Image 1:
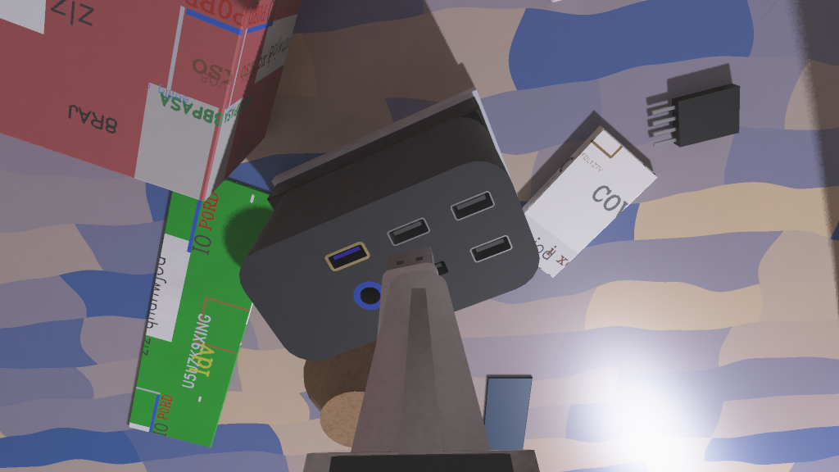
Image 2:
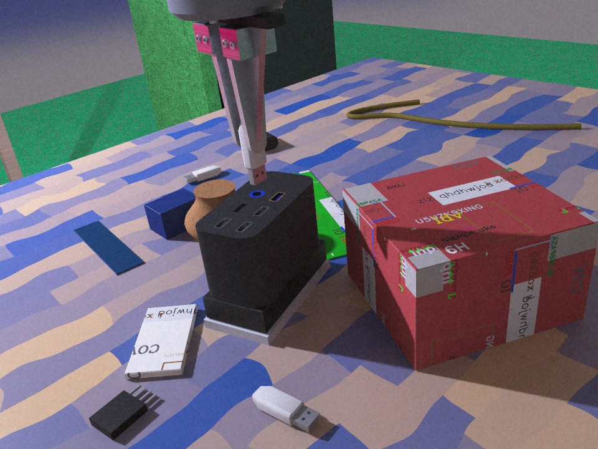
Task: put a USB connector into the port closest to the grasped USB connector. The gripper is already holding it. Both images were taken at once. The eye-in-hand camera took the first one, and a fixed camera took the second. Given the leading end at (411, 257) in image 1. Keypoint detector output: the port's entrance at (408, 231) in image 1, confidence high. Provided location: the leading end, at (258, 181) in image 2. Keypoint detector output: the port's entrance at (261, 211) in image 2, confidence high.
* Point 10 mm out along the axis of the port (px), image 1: (408, 246)
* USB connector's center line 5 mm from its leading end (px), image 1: (411, 266)
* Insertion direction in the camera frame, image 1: [-0.01, -0.45, 0.89]
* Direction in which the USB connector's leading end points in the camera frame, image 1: [-0.02, -0.47, 0.88]
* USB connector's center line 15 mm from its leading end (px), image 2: (255, 160)
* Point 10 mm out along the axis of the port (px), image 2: (259, 198)
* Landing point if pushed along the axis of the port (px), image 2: (263, 213)
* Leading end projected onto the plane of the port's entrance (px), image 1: (411, 220)
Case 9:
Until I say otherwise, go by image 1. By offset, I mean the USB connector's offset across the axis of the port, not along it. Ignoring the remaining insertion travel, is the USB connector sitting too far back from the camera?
No.
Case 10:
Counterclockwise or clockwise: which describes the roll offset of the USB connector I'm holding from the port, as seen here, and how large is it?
Clockwise, 11.4°.
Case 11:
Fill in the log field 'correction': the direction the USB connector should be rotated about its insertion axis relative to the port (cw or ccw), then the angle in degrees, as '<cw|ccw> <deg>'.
ccw 11.4
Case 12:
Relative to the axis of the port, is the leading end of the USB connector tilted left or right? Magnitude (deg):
Left, 0.6°
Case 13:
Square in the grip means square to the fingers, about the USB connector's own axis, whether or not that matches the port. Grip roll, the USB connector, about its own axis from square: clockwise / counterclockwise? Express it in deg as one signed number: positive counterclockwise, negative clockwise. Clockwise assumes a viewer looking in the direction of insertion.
12.0
